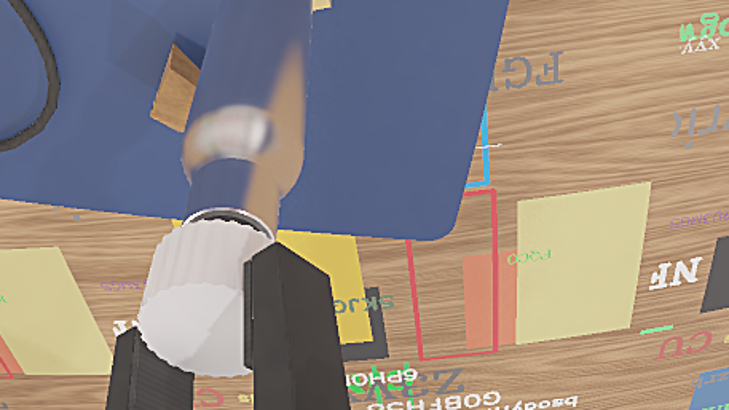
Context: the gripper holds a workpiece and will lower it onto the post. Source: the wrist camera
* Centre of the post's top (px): x=226, y=245
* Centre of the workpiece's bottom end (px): x=221, y=270
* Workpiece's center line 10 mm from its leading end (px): x=214, y=313
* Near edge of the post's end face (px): x=232, y=209
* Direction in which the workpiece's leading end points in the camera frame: [0.09, -0.53, 0.84]
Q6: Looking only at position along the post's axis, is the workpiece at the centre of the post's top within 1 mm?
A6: No
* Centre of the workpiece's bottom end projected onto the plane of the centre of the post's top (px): x=225, y=246
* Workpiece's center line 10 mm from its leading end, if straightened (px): x=214, y=313
